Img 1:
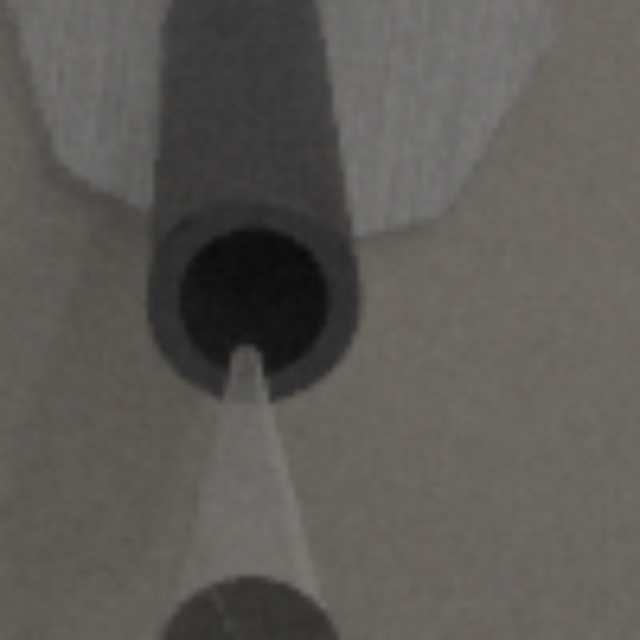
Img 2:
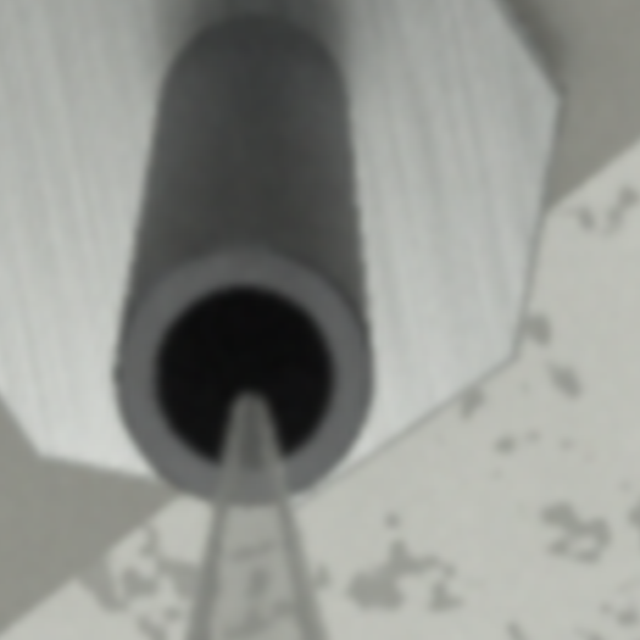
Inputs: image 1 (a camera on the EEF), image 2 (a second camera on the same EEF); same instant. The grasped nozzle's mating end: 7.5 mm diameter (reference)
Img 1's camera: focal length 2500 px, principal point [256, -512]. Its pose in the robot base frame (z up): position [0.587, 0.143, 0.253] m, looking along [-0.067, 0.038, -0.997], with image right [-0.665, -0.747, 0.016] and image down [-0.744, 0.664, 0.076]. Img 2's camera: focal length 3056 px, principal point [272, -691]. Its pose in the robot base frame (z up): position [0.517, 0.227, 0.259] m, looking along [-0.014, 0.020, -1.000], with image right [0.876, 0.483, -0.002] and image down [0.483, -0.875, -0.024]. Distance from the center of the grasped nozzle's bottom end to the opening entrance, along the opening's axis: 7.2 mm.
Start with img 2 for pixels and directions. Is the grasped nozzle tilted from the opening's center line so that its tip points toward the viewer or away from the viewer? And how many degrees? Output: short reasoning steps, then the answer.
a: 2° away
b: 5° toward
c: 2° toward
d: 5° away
Tip at [250, 412]
20 mm back along its center line: [255, 591]
If it were straight, that would be at [245, 574]
The difference has a component of 16.0 px away from the viewer
At about 24.35 px/mm, that's 16.0 / 24.35 = 0.7 mm
Its rear end leans asin(0.7 / 20) = 2° that way, so its tip points toward the viewer
Answer: c
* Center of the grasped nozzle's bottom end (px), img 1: [245, 358]
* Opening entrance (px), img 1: [253, 301]
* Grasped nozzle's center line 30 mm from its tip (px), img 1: [249, 606]
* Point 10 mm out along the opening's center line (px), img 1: [256, 370]
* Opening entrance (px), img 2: [244, 377]
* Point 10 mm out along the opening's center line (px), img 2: [241, 445]
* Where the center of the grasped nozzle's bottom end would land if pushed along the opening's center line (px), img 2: [251, 364]
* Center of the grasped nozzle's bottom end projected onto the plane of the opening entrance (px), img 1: [244, 308]
